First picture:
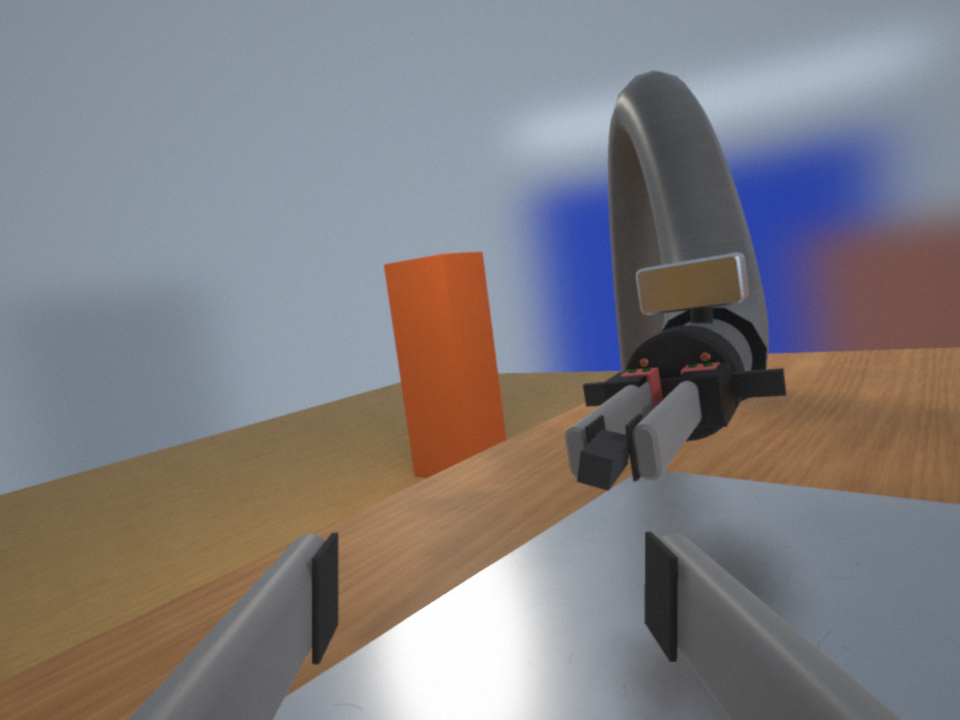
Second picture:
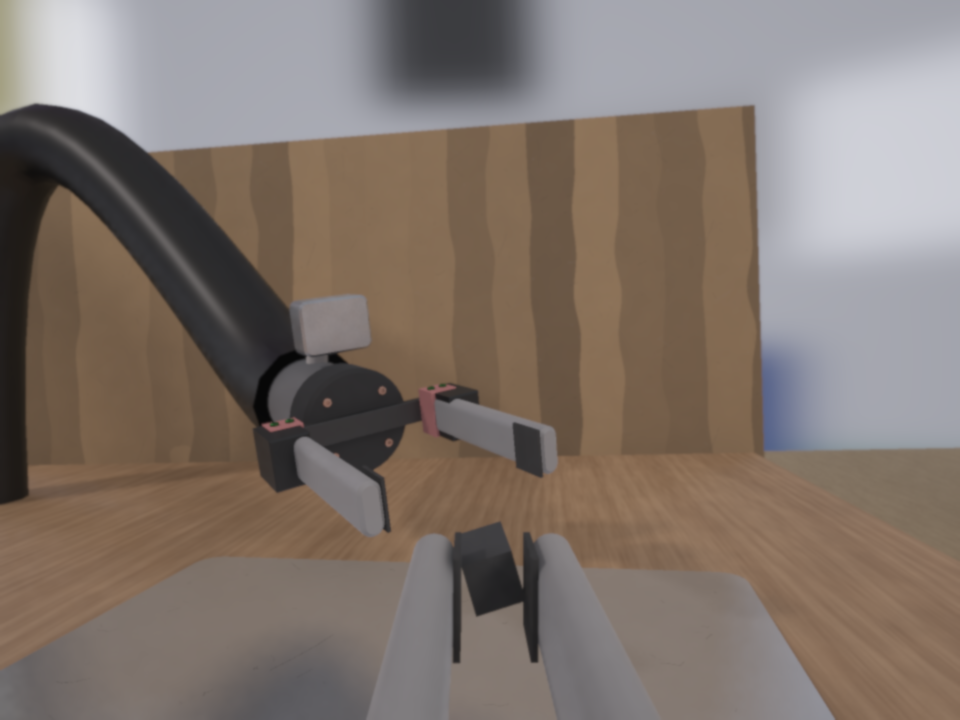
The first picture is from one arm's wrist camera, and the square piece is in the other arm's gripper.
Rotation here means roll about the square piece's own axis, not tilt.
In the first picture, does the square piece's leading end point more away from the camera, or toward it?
Toward
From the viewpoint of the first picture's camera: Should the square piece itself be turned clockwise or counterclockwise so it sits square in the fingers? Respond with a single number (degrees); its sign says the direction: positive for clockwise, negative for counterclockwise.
-17
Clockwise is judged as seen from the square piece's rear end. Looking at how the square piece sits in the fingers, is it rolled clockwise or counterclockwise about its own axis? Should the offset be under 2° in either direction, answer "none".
Counterclockwise
